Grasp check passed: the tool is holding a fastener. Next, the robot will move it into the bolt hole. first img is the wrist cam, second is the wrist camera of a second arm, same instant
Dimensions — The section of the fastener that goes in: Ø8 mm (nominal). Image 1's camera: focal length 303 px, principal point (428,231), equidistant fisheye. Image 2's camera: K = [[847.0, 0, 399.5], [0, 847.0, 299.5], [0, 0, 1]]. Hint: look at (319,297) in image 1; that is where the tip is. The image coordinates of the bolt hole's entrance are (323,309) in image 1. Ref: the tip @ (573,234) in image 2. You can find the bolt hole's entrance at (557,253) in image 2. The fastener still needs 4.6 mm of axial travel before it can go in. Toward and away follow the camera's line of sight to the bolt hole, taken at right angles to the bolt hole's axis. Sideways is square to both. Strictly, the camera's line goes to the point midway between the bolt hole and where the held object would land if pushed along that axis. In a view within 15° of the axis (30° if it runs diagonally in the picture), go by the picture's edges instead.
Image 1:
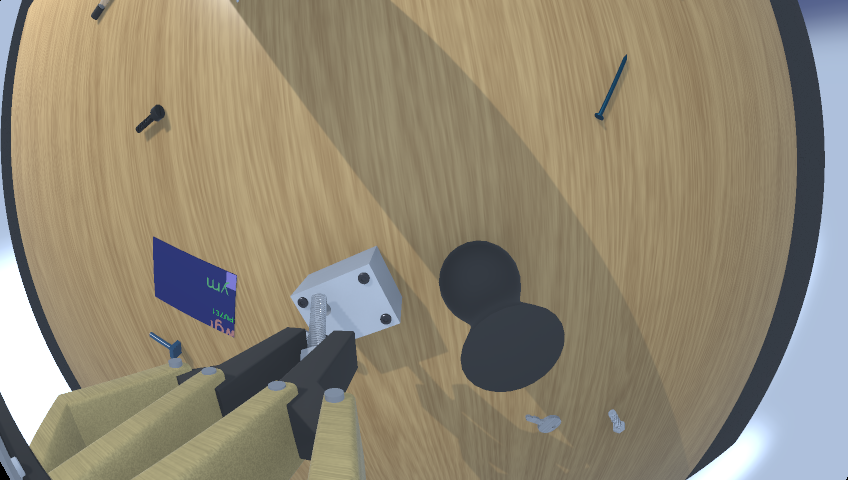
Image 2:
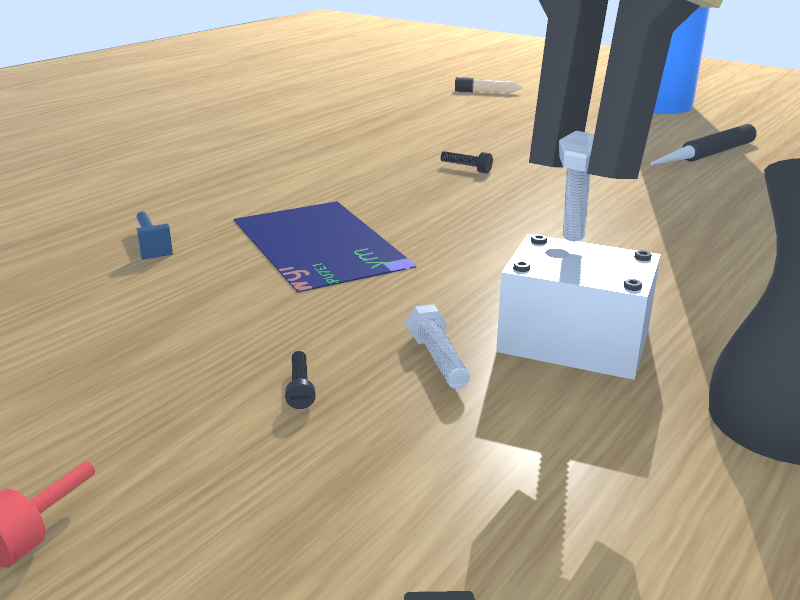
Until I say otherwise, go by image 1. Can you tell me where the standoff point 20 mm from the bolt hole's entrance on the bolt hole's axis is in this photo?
(312,329)
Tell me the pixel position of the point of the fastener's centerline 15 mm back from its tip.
(317,320)
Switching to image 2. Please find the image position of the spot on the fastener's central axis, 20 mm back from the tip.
(577,192)
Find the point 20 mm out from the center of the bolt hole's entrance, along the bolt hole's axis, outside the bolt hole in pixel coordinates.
(562,199)
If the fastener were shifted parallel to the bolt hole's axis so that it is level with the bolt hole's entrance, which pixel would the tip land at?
(572,246)
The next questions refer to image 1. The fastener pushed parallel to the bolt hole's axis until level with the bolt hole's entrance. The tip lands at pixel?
(321,293)
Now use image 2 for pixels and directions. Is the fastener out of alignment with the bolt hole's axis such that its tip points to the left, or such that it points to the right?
right
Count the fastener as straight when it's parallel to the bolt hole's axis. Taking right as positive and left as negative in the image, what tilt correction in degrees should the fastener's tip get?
-2°
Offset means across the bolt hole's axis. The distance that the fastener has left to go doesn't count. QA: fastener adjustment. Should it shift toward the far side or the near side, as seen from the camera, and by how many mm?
Near side, 7.3 mm
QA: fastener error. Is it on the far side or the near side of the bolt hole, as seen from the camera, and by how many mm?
Far side, 7.3 mm
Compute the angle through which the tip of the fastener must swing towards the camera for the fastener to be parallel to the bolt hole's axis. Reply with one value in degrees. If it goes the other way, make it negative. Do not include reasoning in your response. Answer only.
22
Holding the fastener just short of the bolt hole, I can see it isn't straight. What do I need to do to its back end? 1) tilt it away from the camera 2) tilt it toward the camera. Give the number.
1
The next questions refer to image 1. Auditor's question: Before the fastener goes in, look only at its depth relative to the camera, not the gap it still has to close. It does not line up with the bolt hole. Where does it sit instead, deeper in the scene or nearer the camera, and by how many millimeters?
Nearer the camera, 7.5 mm
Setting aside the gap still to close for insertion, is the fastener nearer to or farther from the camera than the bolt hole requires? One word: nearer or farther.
nearer
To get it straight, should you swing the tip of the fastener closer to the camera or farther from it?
farther
